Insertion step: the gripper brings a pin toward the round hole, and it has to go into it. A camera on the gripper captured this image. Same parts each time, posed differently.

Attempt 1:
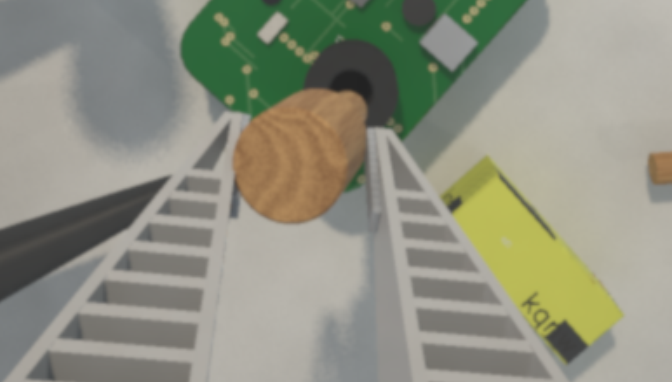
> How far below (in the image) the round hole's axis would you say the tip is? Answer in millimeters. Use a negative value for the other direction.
1

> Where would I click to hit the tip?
(347, 111)

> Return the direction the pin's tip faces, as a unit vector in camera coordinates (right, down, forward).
[0.14, -0.01, 0.99]

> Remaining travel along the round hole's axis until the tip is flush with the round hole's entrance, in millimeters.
Hard to tell from nearly end-on: probably 3 to 23 mm. A look from the side would settle it.

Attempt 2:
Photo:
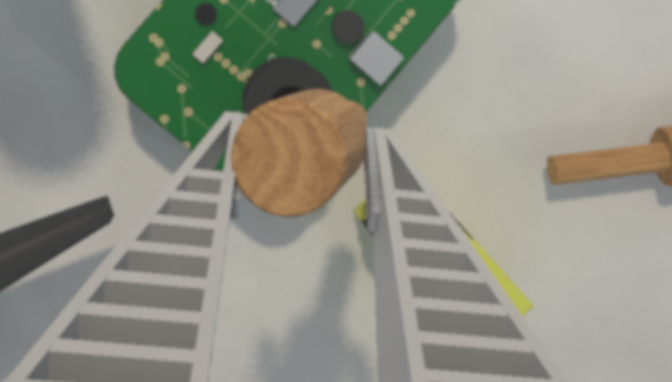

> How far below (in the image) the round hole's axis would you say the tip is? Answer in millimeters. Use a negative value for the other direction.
-1

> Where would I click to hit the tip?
(348, 120)

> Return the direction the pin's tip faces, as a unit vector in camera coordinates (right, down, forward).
[0.15, 0.05, 0.99]

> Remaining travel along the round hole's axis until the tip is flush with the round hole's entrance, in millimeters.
Hard to tell from nearly end-on: probably 13 to 35 mm. A look from the side would settle it.
